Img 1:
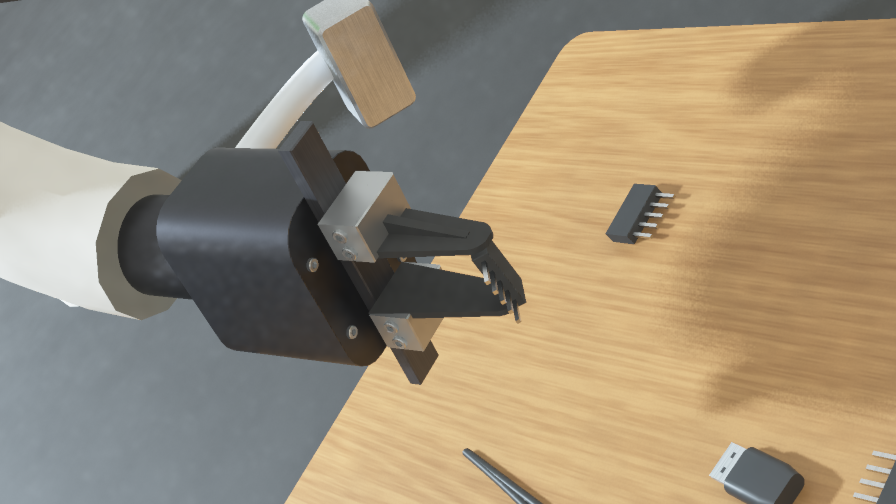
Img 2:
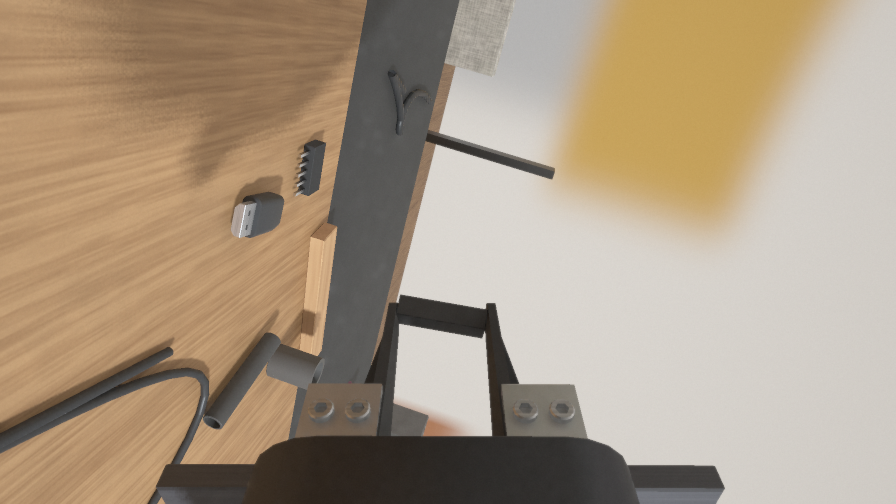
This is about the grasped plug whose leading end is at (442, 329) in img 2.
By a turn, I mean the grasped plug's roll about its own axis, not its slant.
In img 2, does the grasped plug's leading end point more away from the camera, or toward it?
Away
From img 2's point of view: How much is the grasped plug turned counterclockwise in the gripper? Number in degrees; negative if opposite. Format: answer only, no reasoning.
-10.0
